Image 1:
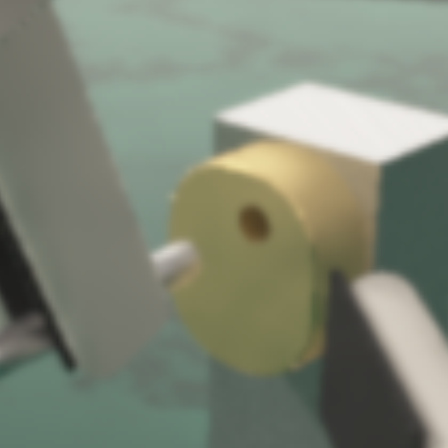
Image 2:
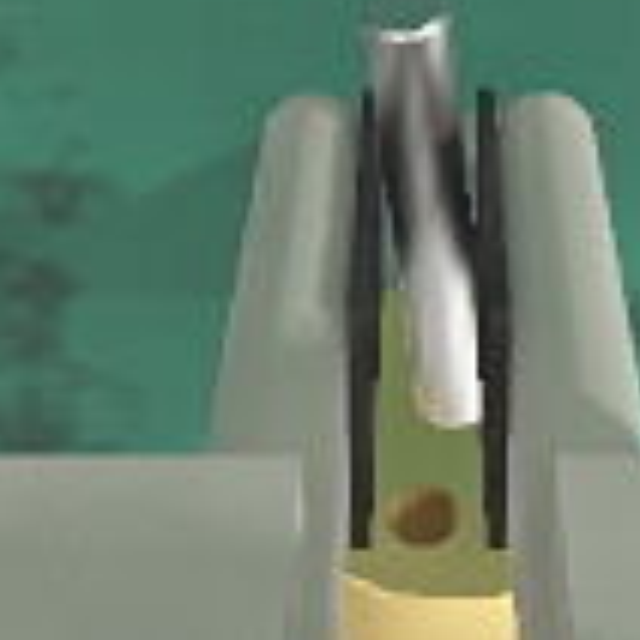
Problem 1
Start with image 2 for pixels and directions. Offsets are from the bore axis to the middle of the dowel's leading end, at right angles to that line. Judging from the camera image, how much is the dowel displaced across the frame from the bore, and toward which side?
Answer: 2.3 mm toward the right
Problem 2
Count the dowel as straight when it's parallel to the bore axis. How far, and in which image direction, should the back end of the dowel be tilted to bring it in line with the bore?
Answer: 5° to the right
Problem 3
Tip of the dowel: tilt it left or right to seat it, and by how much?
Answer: Left by 5°
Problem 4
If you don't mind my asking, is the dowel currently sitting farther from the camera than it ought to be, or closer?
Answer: farther
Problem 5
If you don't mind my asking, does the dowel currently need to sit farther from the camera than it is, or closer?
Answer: closer
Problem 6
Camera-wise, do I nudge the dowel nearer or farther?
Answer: nearer
